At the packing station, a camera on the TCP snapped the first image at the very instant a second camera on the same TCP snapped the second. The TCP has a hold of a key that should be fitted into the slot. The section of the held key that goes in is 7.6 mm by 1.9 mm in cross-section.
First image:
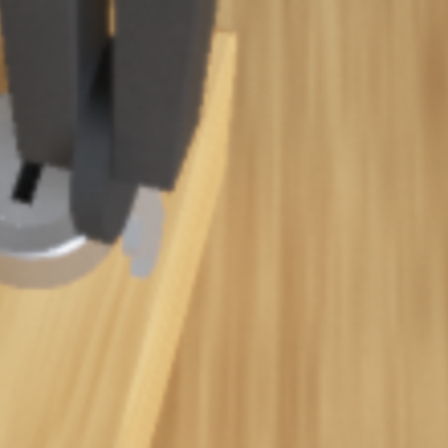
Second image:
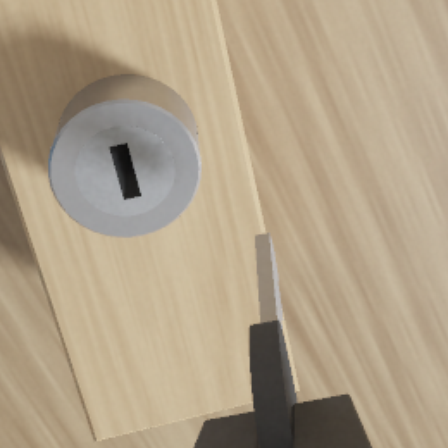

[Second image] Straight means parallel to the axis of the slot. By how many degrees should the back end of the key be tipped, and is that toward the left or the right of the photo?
4°, toward the right.
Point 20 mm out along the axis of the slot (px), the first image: (19, 96)
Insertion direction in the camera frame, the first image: [0.02, 0.40, 0.92]
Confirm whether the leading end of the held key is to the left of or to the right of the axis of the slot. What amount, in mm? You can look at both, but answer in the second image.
17.8 mm right
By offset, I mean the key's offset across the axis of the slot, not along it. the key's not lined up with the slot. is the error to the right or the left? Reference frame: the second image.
to the right
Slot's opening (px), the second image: (125, 171)
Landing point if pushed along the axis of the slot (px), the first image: (149, 288)
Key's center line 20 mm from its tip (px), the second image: (274, 344)
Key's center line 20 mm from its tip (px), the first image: (130, 185)
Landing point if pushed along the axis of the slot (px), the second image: (256, 209)
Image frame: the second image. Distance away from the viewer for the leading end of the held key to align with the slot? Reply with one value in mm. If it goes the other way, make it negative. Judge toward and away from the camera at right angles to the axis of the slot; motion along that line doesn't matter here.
-7.8
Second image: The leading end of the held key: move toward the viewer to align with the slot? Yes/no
Yes
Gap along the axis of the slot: 10.9 mm
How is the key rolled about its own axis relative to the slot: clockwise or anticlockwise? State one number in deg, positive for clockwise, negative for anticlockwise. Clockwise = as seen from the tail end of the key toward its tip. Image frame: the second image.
0
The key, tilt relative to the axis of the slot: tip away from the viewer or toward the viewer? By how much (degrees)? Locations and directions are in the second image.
2 deg toward
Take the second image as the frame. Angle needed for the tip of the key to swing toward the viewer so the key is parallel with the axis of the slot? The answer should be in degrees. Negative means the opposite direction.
-2
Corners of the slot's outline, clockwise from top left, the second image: (109, 146), (127, 142), (141, 195), (123, 200)
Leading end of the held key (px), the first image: (149, 255)
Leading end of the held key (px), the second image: (266, 246)
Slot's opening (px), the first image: (31, 169)
